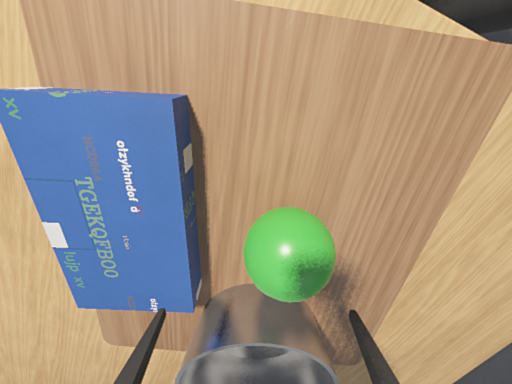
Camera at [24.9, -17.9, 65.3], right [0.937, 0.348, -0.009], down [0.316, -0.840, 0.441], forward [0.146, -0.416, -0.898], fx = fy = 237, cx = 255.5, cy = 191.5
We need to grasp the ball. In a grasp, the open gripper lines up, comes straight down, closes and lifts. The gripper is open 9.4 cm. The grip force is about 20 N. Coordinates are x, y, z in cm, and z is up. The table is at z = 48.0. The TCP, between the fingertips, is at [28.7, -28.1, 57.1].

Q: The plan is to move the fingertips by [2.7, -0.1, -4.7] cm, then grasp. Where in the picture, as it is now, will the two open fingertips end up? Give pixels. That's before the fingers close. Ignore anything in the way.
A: [226, 261] and [358, 262]

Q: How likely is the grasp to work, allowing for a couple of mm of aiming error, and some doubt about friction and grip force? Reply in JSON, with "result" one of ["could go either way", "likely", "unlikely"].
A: {"result": "could go either way"}

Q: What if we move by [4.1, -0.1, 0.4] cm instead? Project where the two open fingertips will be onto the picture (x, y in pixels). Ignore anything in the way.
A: [239, 338] and [419, 340]

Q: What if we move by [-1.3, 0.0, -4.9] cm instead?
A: [172, 243] and [308, 244]

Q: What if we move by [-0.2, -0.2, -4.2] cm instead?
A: [184, 256] and [323, 257]

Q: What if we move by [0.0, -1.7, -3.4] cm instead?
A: [178, 281] and [318, 282]

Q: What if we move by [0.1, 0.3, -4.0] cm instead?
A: [190, 254] and [332, 255]

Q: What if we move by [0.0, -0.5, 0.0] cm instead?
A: [163, 317] and [344, 318]

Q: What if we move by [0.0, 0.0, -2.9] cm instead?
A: [182, 269] and [333, 270]
